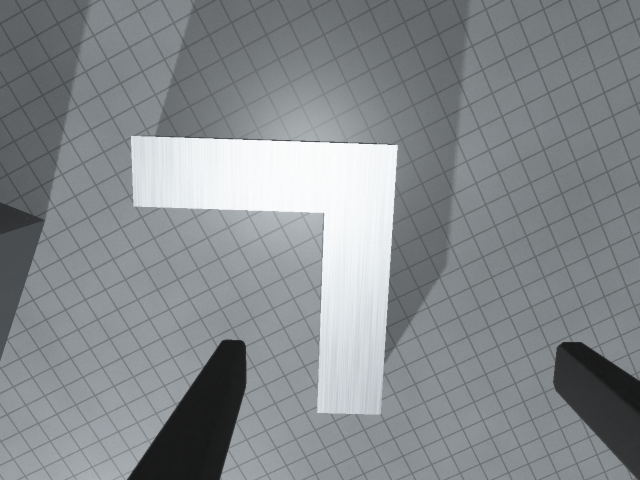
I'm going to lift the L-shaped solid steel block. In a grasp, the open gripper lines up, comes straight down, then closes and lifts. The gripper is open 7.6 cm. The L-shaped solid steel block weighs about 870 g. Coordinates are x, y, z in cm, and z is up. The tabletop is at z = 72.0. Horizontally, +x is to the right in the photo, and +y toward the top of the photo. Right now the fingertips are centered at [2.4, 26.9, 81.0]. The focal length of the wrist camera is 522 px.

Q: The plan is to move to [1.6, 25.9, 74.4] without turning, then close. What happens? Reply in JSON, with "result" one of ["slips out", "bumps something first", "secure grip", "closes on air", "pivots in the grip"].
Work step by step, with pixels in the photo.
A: Open fingertips: [249, 311] and [453, 313]
Their height above the table: 2.4 cm
Way in: clear.
The fingers overlap it by 0.3 cm from their tips.
They meet a corner or a slope.
That's too steep for friction to hold.
Answer: {"result": "slips out"}
